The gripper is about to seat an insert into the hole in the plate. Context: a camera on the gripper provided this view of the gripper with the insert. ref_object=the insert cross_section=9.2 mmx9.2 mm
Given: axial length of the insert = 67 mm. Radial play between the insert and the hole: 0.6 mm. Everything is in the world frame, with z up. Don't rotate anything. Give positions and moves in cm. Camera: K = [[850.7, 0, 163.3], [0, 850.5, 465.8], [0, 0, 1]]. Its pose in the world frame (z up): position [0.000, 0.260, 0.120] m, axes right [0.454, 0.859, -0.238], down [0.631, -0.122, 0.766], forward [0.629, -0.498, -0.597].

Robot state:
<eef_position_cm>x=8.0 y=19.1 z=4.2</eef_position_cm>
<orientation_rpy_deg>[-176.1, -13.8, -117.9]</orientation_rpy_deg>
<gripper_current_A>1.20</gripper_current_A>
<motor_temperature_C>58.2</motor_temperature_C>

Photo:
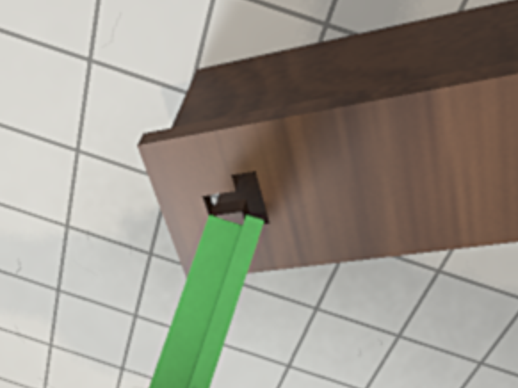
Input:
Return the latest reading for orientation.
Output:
[-176.1, -13.8, -117.9]
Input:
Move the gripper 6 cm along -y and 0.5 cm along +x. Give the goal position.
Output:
x=8.5 y=13.1 z=4.2
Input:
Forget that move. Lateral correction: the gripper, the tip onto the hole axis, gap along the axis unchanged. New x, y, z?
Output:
x=7.8 y=19.1 z=4.2
